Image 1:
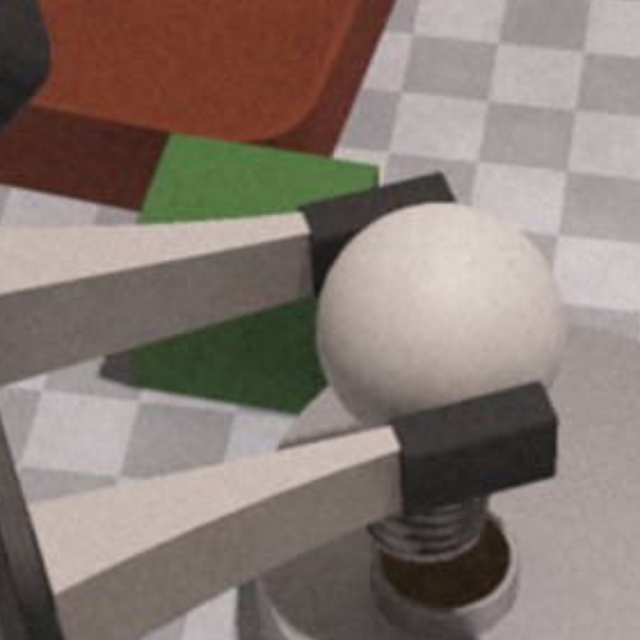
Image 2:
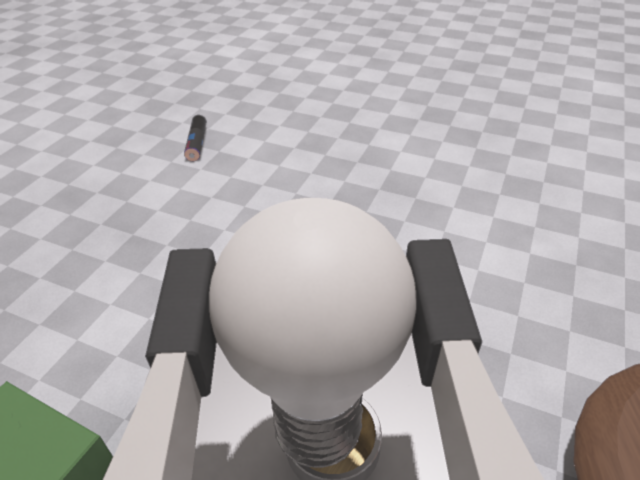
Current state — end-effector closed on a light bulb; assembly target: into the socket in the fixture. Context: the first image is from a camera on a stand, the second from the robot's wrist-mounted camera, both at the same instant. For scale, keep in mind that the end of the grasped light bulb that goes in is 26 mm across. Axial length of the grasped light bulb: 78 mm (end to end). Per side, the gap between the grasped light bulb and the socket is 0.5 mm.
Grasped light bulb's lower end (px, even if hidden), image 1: (423, 515)
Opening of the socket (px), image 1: (445, 555)
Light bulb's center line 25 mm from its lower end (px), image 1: (431, 434)
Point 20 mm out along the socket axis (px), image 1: (447, 493)
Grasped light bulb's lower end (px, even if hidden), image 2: (318, 427)
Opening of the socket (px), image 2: (332, 430)
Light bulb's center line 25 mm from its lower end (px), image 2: (316, 377)
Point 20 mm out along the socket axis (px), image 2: (332, 396)
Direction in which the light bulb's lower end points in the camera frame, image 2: [0.02, 0.77, 0.64]
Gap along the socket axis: 8.7 mm
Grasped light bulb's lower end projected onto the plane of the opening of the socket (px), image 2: (318, 441)
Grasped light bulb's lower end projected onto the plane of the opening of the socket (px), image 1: (423, 542)
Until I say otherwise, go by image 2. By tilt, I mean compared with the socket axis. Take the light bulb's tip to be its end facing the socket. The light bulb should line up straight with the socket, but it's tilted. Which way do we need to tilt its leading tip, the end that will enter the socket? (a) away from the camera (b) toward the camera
a
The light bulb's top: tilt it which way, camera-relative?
Toward the camera.
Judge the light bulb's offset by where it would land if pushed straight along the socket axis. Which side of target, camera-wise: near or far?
Near.
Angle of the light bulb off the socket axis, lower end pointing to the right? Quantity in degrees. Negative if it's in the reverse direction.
0.1
